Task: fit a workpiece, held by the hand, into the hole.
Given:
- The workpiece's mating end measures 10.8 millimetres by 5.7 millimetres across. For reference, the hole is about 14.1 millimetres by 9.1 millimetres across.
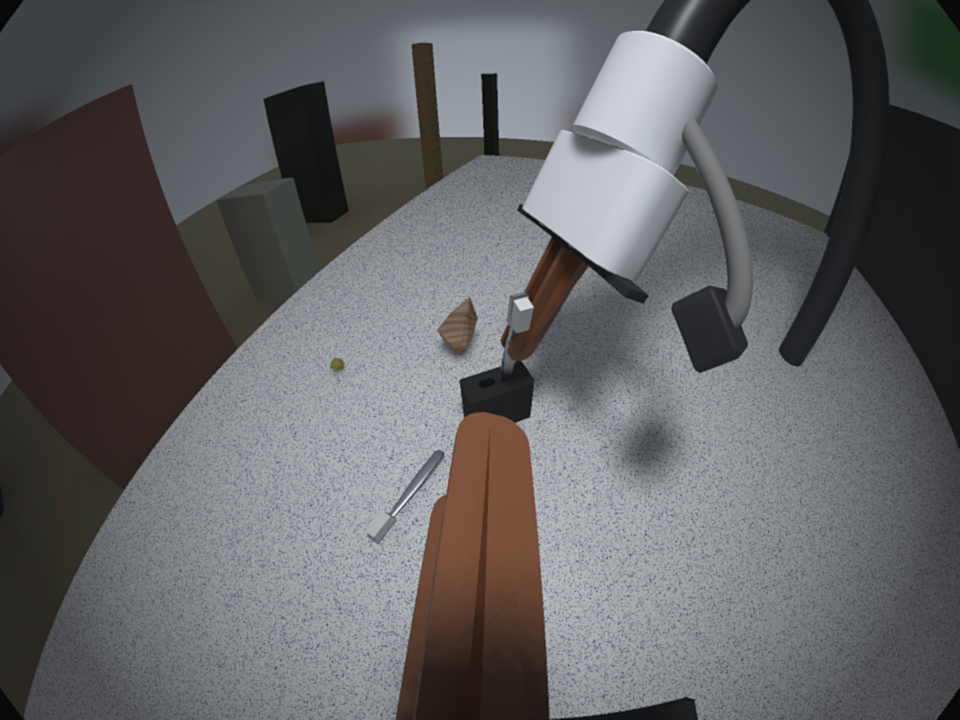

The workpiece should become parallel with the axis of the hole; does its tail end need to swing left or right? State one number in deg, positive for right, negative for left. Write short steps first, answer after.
Leading end at (505, 379)
50 mm back along its center line: (511, 341)
If it were straight, that would be at (506, 333)
The difference has a component of 5.3 px right
At about 1.4 px/mm, that's 5.3 / 1.4 = 3.8 mm
Its tail end leans asin(3.8 / 50) = 4° that way, so its leading end points left
Answer: -4

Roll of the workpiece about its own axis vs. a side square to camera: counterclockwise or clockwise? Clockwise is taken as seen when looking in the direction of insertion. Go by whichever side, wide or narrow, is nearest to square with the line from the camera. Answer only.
Counterclockwise

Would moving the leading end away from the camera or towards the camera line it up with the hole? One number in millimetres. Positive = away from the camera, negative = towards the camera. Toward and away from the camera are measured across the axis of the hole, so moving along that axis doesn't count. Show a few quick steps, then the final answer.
Leading end at (505, 379), hole at (487, 383)
Gap along the axis ≈ 0.5 mm
Pushed straight in, it lands at (505, 379)
Its miss has a component of 3.0 px away from the camera
Scale that way ≈ 0.92 px/mm
Offset = 3.0 / 0.92 = 3.3 mm
Answer: -3.3

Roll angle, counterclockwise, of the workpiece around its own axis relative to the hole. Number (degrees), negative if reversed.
0

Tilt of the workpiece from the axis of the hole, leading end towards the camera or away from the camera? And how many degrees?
Away, 9°

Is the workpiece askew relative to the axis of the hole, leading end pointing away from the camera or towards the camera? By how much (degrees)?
Away, 9°
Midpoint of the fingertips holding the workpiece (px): (512, 354)
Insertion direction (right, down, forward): [0.04, 0.70, 0.71]
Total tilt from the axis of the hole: 10°
